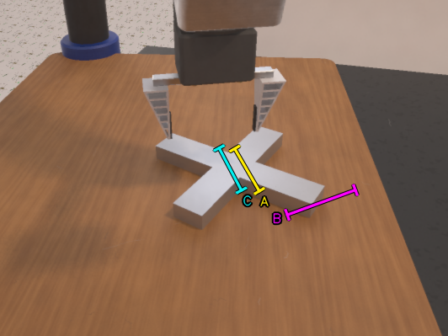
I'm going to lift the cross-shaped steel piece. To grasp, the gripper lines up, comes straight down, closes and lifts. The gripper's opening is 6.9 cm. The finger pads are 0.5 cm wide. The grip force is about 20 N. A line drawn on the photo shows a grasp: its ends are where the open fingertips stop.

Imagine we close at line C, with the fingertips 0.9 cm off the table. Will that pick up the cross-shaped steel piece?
Yes.
